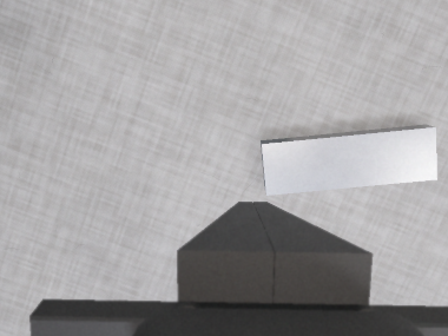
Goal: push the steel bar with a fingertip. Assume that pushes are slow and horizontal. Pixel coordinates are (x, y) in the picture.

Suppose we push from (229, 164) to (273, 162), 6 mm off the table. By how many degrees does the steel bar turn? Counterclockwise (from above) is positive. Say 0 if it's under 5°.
0
